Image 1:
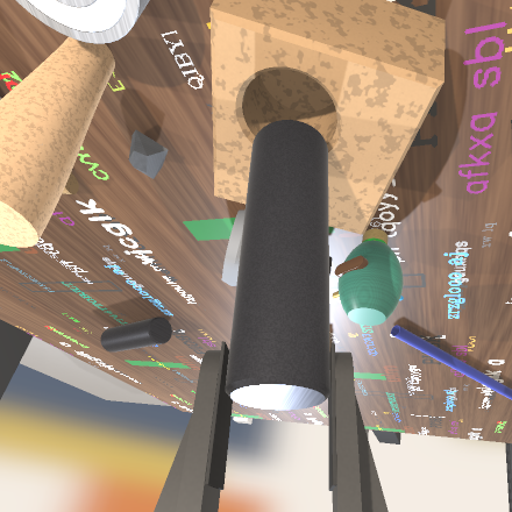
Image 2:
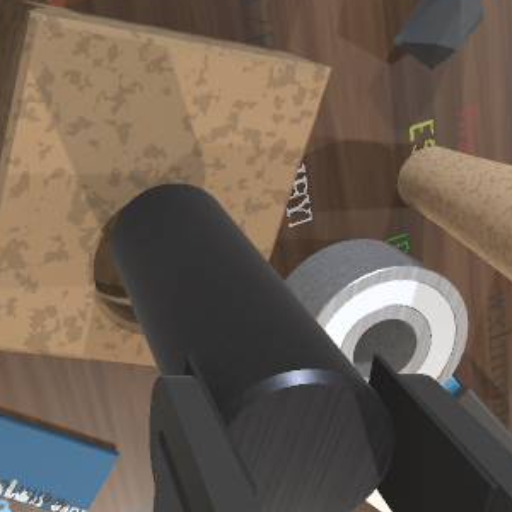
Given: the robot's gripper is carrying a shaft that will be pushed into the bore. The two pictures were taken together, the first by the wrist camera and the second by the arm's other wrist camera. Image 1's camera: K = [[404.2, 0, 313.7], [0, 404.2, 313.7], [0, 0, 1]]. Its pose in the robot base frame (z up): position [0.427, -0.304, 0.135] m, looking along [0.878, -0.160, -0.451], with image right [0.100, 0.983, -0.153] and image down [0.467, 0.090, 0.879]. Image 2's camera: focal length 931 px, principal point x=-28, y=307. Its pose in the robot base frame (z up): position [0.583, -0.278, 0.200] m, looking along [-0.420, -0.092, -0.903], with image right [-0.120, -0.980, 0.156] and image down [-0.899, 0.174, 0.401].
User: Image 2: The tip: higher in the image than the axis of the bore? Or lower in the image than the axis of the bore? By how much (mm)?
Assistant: Higher, 7.2 mm

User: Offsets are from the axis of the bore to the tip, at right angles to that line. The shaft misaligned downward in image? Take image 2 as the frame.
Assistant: No

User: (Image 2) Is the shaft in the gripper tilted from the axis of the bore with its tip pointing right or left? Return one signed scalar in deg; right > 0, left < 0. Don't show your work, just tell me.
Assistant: 8.3

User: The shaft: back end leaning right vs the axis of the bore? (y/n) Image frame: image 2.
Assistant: No

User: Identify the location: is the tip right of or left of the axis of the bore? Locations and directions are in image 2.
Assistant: Left

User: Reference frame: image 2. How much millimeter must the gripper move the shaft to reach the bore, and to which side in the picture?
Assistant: 1.1 mm to the right

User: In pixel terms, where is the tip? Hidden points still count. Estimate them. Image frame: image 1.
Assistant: x=290, y=150

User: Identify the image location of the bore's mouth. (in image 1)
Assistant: x=288, y=120

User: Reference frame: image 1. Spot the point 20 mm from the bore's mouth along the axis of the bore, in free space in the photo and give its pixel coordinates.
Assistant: x=275, y=168

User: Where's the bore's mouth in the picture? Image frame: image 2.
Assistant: x=164, y=264

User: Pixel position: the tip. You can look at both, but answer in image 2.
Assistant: x=169, y=238

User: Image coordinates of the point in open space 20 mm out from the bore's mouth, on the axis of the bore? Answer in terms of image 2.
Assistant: x=200, y=303

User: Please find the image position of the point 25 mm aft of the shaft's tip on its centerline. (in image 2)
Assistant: x=198, y=287

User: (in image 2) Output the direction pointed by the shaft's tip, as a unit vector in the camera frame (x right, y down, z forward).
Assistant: [-0.01, -0.41, 0.91]

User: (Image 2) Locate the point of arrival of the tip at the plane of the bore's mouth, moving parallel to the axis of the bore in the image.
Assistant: x=161, y=231

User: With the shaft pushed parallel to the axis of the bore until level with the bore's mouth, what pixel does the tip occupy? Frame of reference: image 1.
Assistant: x=292, y=141
